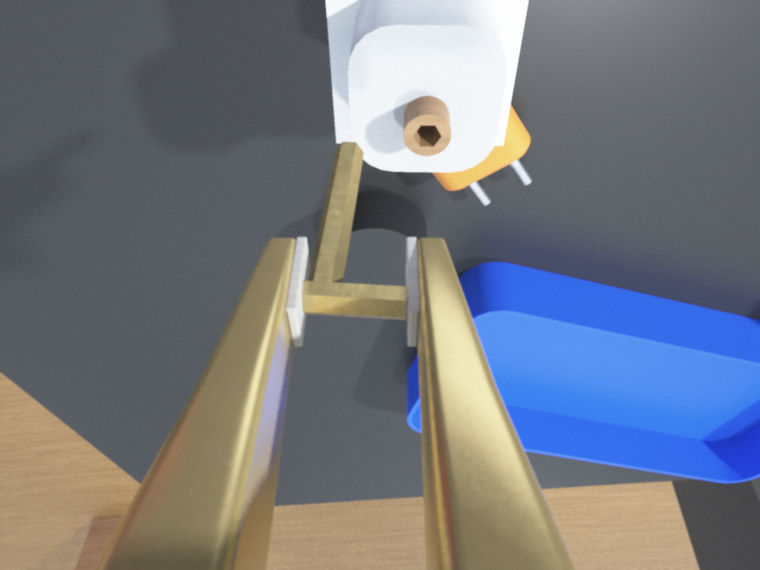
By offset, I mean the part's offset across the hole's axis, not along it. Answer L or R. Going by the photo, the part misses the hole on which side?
L
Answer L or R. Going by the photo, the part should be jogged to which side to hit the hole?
R
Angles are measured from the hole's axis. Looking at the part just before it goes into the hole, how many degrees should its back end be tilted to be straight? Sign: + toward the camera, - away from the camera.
+2°
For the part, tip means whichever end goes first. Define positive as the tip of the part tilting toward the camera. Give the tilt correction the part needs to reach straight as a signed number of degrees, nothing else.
-2
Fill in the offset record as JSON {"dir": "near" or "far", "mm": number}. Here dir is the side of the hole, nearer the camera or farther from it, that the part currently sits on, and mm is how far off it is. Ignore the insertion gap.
{"dir": "near", "mm": 3.5}
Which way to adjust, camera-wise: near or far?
Far.
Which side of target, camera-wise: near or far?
Near.
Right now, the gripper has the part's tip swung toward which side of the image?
Right
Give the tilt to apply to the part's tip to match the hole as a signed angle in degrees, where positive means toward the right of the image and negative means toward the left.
-3°
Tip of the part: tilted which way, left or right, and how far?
3° to the right
